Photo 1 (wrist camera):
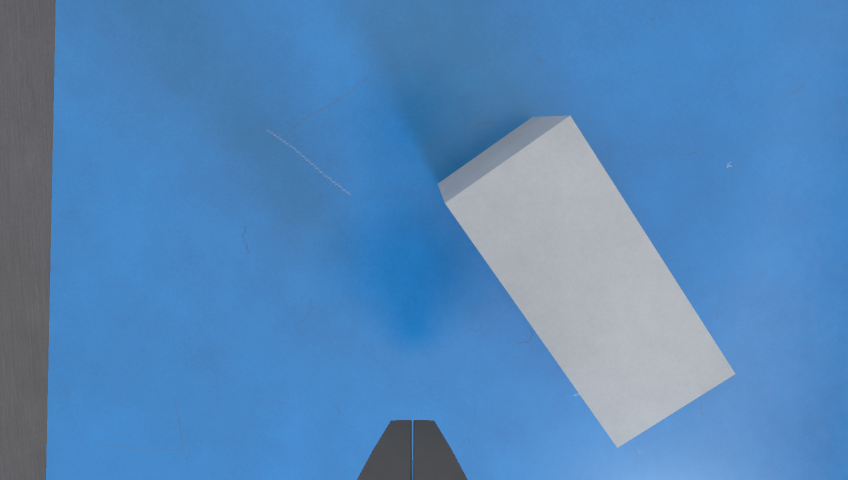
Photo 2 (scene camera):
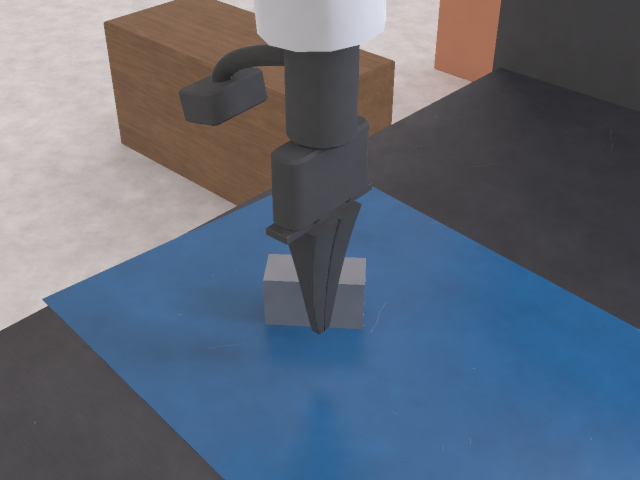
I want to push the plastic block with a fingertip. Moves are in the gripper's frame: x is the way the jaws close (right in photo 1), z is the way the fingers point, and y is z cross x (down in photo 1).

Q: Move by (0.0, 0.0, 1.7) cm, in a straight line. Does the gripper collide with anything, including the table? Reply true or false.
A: false

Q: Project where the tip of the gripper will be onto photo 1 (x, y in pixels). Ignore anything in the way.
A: (412, 402)

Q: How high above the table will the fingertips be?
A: 1.9 cm

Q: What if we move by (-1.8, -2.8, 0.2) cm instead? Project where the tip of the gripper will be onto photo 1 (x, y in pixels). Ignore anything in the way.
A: (349, 334)

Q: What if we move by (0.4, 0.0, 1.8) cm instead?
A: (426, 400)
